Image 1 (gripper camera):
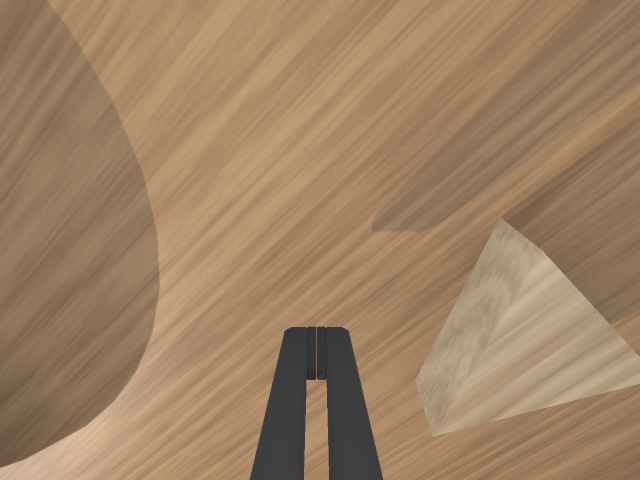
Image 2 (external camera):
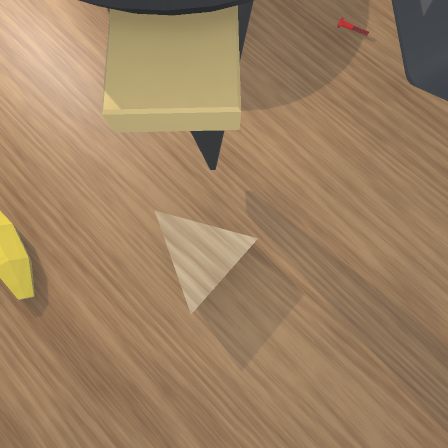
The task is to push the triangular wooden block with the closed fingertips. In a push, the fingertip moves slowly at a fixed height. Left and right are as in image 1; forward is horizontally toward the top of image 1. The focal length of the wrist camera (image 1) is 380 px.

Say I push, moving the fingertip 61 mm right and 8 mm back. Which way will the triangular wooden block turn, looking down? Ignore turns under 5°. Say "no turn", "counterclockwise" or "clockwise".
no turn

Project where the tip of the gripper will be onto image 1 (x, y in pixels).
(516, 351)

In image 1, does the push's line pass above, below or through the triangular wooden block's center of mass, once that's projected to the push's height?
Through it

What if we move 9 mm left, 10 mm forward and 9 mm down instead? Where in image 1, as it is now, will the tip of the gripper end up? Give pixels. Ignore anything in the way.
(286, 286)

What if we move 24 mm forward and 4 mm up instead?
(316, 266)

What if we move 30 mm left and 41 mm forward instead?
(197, 202)

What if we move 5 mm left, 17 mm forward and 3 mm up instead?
(298, 287)
